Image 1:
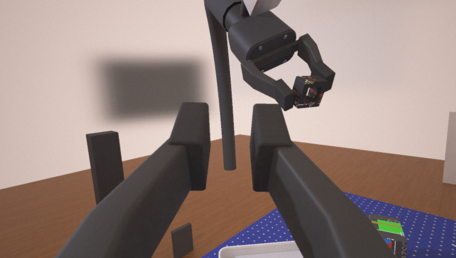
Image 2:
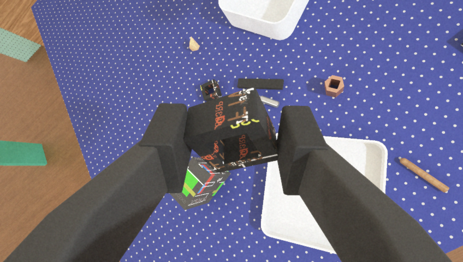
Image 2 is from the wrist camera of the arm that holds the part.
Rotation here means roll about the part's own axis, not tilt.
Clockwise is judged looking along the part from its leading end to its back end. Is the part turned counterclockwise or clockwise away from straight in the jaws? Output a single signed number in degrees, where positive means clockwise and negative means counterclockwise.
24
